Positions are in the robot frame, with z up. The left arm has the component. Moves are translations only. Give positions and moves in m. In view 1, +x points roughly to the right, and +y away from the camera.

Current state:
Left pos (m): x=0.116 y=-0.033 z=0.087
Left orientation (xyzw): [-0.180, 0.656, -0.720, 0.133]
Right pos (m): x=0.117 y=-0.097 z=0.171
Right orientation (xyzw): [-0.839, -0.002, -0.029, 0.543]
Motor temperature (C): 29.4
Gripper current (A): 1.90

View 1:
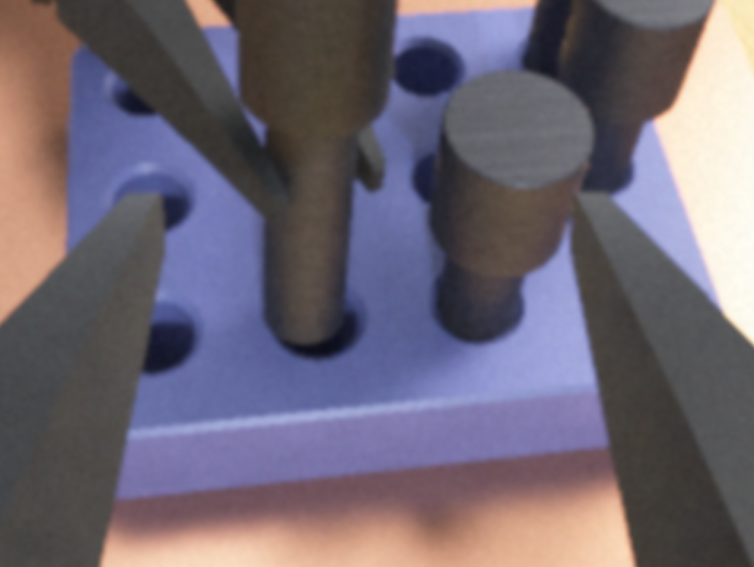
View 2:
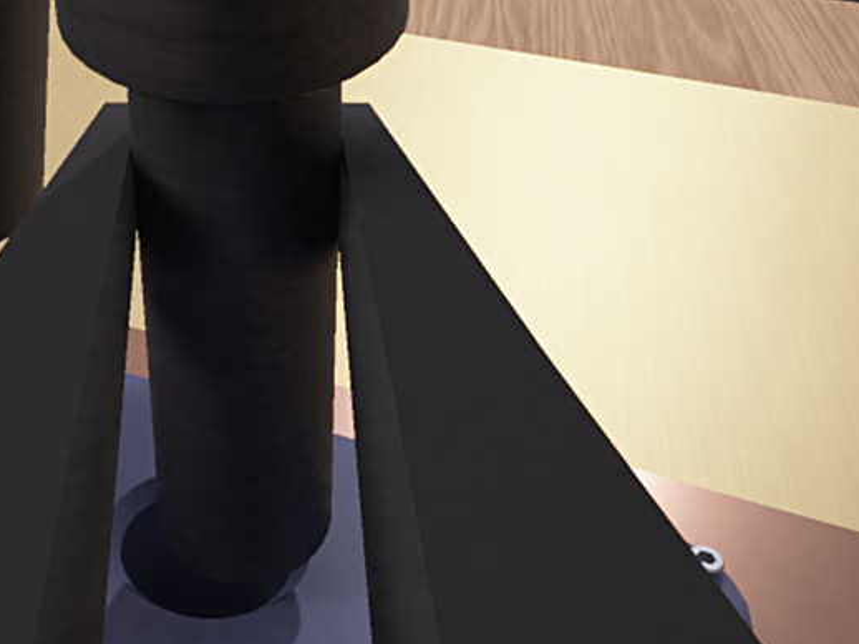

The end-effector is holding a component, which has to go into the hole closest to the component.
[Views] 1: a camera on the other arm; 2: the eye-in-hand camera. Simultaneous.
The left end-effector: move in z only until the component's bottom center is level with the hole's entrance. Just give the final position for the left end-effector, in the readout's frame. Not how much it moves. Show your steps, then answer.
Now at x=0.116 y=-0.033 z=0.087
Move by x=0.000 y=0.000 z=-0.004
x: 0.116 + 0.000 = 0.116
y: -0.033 + 0.000 = -0.033
z: 0.087 - 0.004 = 0.083
Answer: x=0.116 y=-0.033 z=0.083
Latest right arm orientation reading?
[-0.839, -0.002, -0.029, 0.543]
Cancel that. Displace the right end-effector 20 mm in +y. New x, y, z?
x=0.117 y=-0.077 z=0.171
